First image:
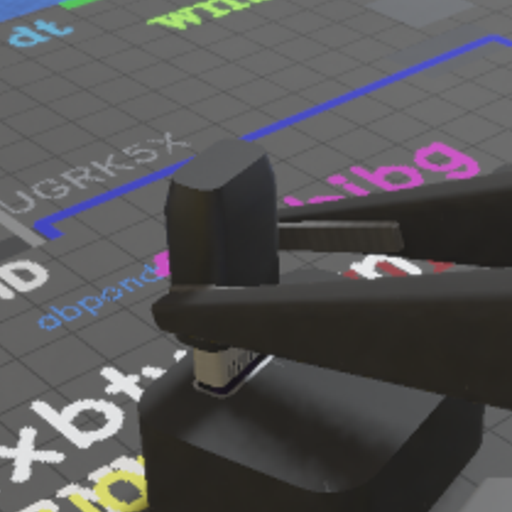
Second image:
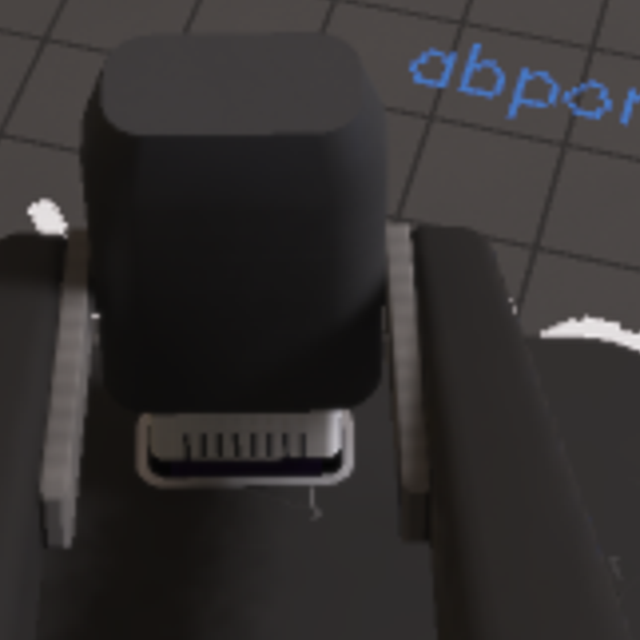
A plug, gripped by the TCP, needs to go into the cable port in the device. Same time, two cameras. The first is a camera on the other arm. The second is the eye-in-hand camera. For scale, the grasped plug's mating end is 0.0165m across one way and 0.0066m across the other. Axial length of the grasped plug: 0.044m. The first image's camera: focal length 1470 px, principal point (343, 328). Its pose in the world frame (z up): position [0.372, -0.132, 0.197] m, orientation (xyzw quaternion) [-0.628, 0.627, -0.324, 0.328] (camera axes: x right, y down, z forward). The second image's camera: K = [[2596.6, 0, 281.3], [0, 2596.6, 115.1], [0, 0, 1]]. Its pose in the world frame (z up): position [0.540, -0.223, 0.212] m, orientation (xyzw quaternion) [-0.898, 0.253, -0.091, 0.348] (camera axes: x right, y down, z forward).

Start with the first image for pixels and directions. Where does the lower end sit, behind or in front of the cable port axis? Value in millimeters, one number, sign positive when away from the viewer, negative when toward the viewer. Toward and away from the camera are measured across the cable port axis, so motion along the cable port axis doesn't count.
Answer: 0.5
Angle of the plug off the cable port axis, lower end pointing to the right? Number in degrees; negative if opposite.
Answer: 0
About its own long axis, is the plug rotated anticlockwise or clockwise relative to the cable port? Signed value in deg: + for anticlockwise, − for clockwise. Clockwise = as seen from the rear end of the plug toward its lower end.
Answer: 0
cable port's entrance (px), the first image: (234, 368)
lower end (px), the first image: (231, 362)
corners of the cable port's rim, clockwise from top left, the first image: (194, 385), (243, 341), (273, 351), (224, 397)
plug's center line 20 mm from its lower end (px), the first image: (226, 277)
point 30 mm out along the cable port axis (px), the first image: (226, 237)
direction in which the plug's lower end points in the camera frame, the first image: [0.00, 0.82, 0.57]
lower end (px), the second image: (245, 428)
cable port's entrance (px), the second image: (245, 443)
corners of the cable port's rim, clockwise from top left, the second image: (148, 410), (342, 407), (344, 476), (146, 478)
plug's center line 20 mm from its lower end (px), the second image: (239, 285)
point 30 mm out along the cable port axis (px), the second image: (236, 222)
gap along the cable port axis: 1.1 mm
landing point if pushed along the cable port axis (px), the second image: (245, 435)
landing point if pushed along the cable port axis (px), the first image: (231, 367)
